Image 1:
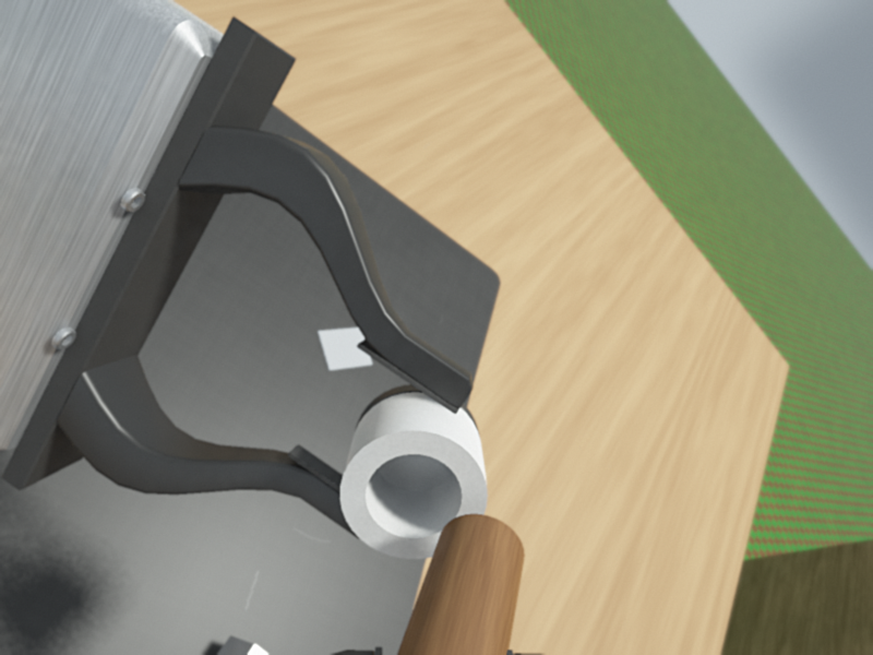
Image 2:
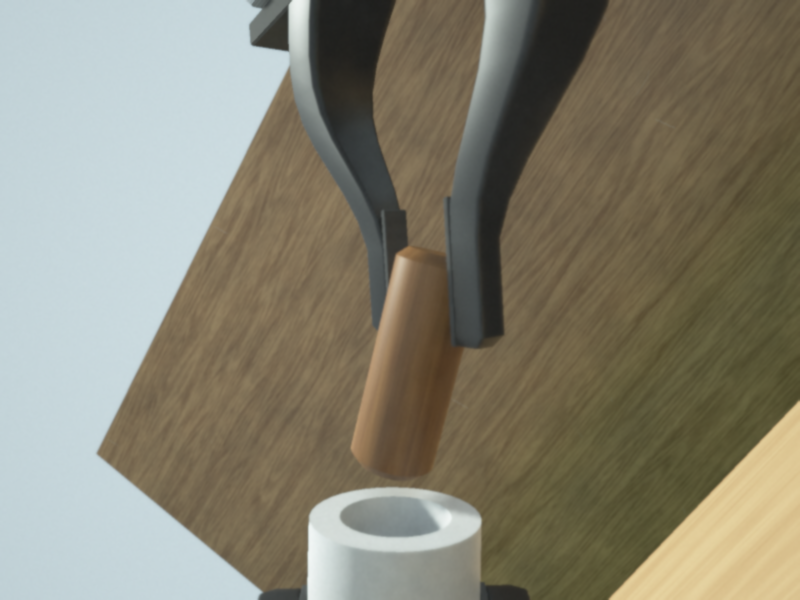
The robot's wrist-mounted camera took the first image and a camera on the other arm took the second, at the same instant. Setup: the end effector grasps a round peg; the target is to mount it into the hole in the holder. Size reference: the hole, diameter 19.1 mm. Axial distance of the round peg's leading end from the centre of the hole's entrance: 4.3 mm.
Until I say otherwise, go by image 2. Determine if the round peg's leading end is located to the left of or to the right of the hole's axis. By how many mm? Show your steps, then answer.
Tip at (390,464), hole at (395,514)
Gap along the axis ≈ 4.3 mm
Pushed straight in, it lands at (389,486)
Its miss has a component of 6.2 px to the left
Scale that way ≈ 5.42 px/mm
Offset = 6.2 / 5.42 = 1.1 mm
Final answer: 1.1 mm left

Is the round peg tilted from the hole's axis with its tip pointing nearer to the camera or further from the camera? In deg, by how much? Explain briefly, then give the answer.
If it were straight, the round peg would be seen about 74° from end-on
It's seen about 65° from end-on
Its back end leans 74 - 65 = 9° nearer to the camera, so its tip points further from the camera
Final answer: 9° further

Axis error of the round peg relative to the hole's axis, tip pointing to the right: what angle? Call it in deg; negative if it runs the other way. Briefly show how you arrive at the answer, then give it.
Tip at (390,464)
30 mm back along its center line: (425,319)
If it were straight, that would be at (392,313)
The difference has a component of 32.7 px to the right
At about 5.15 px/mm, that's 32.7 / 5.15 = 6.3 mm
Its back end leans asin(6.3 / 30) = 12° that way, so its tip points to the left
Final answer: -12

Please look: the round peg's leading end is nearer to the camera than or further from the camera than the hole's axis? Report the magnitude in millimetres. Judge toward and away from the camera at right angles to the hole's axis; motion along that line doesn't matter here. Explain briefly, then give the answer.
Image 2: tip at (390,464), hole at (395,514)
Image 1: tip at (483,542), hole at (413,497)
Let g be the gap along the axis, d the offset away from image 2's camera, and s the offset to the right in image 2
s ≈ -1.1 mm
In image 2 it looks 9.3 mm out along the axis: 0.94 g + 0.35 d = 9.3
In image 1 it looks 13.9 mm across the axis (right is positive): 0.87 d - 0.49 s = 13.9
Solving: g = 4.2 mm, d = 15.4 mm
Final answer: 15.4 mm further
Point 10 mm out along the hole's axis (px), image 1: (412,527)
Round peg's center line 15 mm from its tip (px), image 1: (467,601)
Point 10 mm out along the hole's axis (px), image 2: (396,456)
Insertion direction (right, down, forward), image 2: [-0.02, 1.00, -0.01]
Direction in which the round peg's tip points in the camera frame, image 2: [-0.23, 0.96, 0.15]
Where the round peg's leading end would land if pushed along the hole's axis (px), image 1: (481,528)
